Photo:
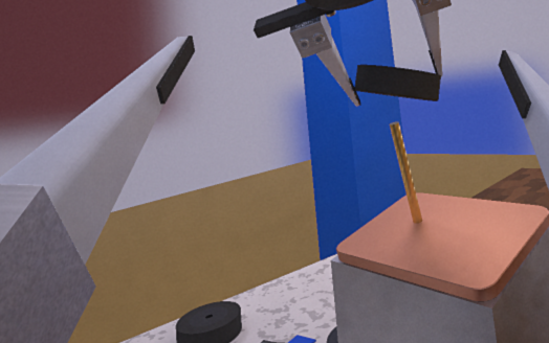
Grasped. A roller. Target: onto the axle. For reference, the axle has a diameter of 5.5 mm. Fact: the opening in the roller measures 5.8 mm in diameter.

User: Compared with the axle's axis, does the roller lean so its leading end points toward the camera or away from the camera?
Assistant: toward

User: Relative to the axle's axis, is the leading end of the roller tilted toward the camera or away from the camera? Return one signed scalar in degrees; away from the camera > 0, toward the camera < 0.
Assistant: -9.8

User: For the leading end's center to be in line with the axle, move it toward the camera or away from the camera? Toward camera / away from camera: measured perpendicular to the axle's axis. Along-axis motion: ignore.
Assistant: toward

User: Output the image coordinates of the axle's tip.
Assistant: (394, 123)

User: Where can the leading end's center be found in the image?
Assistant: (395, 96)

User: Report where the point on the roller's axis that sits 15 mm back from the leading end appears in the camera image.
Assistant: (398, 70)

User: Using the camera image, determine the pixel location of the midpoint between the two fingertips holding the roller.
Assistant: (398, 90)

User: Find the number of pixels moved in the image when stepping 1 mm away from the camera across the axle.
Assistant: 0.4

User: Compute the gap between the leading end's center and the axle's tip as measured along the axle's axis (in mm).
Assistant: 13.5 mm

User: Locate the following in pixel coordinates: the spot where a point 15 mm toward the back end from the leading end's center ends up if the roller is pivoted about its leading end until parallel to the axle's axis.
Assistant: (389, 71)

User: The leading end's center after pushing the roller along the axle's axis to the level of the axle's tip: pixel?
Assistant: (401, 118)
